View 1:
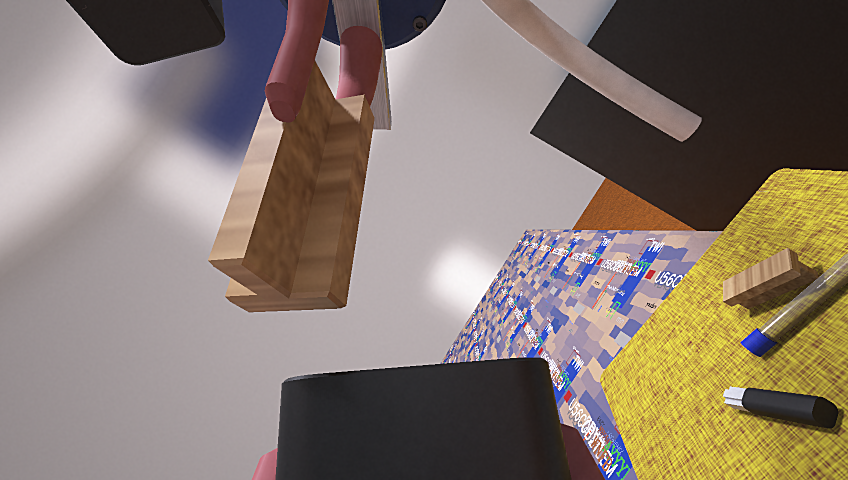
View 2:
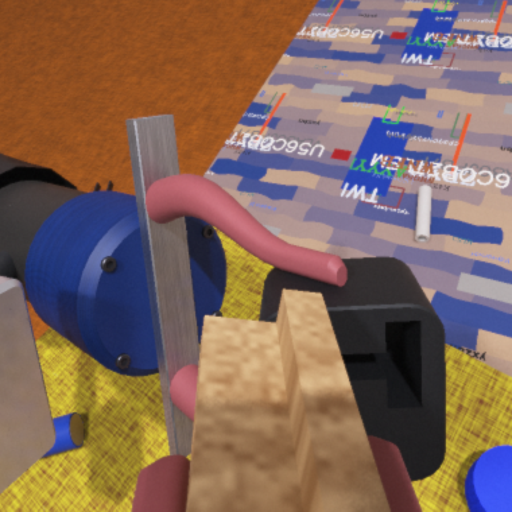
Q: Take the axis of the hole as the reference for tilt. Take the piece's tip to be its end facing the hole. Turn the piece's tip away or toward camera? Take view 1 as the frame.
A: away
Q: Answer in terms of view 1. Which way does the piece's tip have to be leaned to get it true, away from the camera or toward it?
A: Away
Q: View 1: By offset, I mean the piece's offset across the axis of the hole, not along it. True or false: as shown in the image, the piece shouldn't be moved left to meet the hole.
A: True
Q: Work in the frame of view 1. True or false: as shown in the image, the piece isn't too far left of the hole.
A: False
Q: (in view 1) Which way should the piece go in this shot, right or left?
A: It should go right.
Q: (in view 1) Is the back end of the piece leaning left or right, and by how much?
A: Right, 8°
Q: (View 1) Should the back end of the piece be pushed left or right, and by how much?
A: Left, 8°
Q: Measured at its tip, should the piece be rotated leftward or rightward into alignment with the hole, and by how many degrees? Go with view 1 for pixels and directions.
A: Rightward, 8°
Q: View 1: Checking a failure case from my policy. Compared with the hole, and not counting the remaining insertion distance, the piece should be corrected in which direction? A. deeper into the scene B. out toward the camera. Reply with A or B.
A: A
